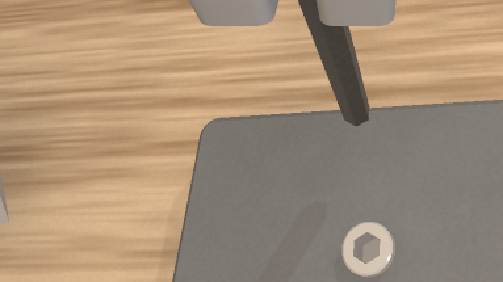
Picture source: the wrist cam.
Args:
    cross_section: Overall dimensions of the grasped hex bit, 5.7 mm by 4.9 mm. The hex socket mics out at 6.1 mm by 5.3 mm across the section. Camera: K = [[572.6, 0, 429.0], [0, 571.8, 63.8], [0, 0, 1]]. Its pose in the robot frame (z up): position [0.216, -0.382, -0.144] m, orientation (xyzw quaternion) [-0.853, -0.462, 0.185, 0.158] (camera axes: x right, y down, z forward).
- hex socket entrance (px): x=366, y=247
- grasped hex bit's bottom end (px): x=357, y=113
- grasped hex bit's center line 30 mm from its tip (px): x=335, y=45
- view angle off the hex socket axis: 17.9°
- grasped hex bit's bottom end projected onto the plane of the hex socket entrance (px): x=369, y=129
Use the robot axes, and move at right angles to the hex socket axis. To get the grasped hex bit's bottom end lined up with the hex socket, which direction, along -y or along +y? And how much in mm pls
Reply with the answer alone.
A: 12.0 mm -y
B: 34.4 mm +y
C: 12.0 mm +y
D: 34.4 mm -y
A
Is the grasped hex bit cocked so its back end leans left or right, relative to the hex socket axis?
right
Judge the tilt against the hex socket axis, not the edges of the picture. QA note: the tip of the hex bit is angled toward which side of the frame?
Left
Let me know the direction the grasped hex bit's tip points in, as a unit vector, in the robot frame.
[-0.10, -0.14, -0.99]
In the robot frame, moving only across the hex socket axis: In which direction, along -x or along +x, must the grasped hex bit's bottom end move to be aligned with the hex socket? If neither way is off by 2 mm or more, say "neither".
+x
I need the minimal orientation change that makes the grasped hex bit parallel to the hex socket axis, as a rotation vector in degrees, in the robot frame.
[8, -6, 0]
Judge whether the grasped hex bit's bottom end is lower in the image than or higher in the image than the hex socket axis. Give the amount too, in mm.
higher, 24.7 mm
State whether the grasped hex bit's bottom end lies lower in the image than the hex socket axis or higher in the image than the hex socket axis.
higher
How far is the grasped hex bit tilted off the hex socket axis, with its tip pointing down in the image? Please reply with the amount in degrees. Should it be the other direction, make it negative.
-0.8
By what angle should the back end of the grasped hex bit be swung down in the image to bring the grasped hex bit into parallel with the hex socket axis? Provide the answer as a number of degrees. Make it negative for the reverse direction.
-0.8
